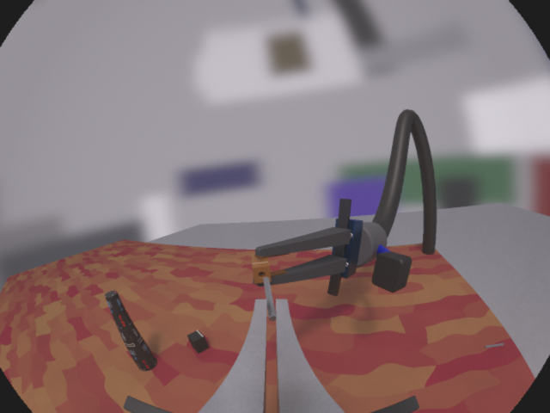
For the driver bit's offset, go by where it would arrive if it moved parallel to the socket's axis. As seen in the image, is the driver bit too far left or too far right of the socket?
Too far right
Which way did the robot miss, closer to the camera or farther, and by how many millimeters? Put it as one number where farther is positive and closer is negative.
-4 mm
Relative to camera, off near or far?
Near
